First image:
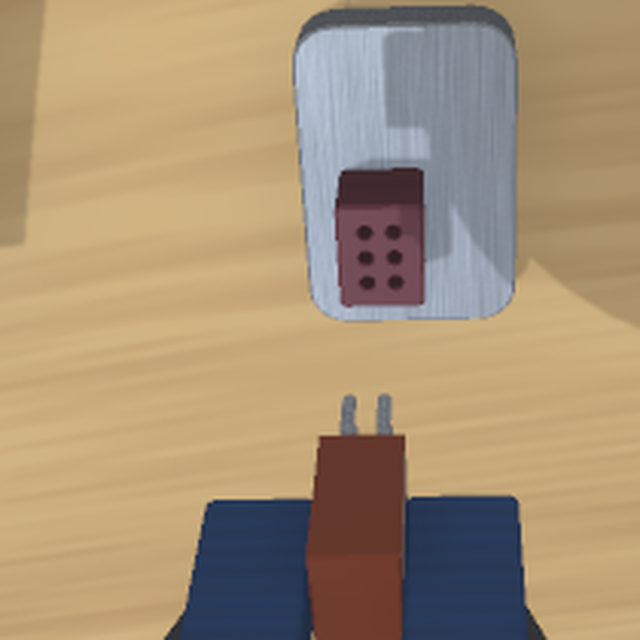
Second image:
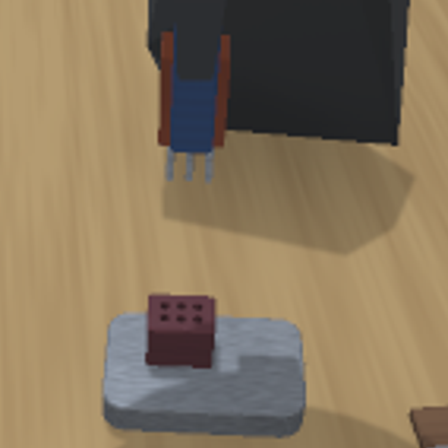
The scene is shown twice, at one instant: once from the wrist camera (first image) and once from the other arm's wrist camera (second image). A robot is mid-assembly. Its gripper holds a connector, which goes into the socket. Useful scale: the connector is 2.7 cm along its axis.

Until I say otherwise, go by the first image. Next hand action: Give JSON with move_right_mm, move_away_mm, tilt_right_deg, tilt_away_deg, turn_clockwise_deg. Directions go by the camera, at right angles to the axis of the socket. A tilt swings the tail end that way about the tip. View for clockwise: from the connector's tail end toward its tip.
{"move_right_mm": 0.0, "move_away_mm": 0.0, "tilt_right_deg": 0, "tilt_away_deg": 0, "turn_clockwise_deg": 0}
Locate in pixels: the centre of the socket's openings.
[380, 258]
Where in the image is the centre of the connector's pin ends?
[368, 428]
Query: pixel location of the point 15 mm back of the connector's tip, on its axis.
[362, 522]
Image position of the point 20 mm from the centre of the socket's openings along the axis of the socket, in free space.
[374, 343]
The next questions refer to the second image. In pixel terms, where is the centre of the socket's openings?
[181, 312]
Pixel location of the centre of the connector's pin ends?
[189, 173]
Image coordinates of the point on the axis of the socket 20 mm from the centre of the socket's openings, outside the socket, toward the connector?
[185, 240]
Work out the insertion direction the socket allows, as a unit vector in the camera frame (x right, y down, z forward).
[0.00, 0.70, 0.71]
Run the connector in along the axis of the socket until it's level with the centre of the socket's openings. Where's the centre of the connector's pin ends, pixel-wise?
[181, 312]
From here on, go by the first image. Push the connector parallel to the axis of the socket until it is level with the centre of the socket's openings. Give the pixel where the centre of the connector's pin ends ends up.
[380, 258]
